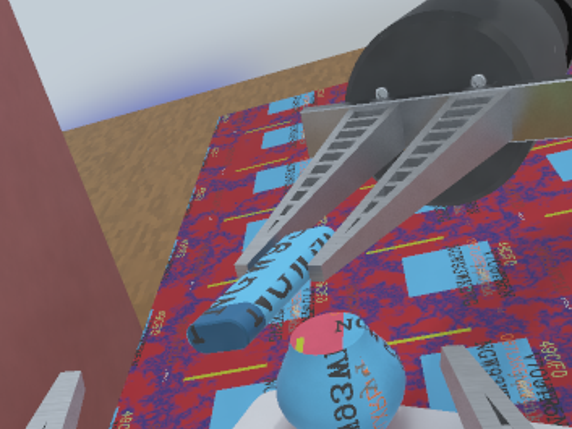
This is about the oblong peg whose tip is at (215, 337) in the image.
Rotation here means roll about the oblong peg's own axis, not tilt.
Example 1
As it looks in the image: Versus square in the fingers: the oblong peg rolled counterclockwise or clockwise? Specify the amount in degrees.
Counterclockwise, 11.3 degrees
